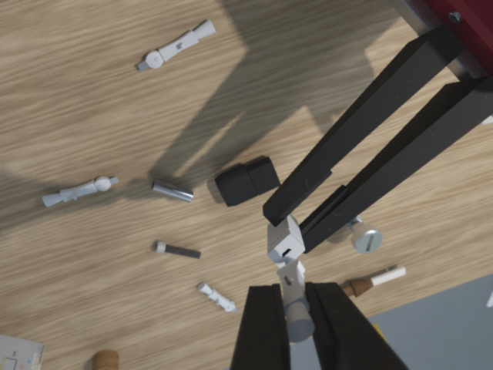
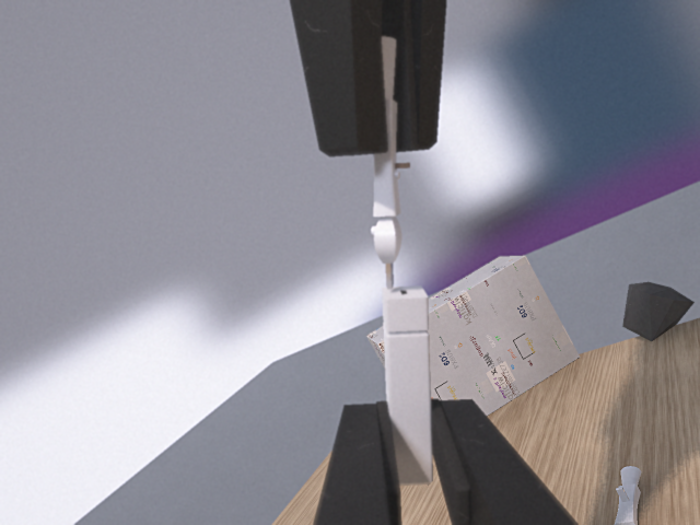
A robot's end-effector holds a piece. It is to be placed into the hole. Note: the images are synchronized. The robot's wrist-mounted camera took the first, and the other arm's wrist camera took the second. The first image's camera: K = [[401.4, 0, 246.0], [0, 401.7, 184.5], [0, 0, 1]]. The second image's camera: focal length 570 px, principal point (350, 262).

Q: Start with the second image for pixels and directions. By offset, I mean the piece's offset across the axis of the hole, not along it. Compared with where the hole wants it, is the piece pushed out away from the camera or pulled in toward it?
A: Pushed out
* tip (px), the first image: (289, 260)
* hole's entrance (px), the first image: (286, 252)
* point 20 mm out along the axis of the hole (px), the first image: (289, 274)
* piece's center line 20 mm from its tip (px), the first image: (292, 283)
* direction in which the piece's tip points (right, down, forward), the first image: [0.05, -0.18, 0.98]
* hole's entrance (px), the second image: (403, 292)
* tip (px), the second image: (390, 288)
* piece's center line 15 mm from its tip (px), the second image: (387, 213)
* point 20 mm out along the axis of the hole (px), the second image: (400, 191)
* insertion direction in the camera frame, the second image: [0.05, 0.99, 0.15]
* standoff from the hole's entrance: 1 mm
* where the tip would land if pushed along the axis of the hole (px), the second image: (390, 291)
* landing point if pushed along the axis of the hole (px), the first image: (288, 259)

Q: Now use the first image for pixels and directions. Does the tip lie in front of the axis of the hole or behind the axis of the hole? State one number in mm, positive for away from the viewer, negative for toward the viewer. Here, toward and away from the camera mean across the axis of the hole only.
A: 3
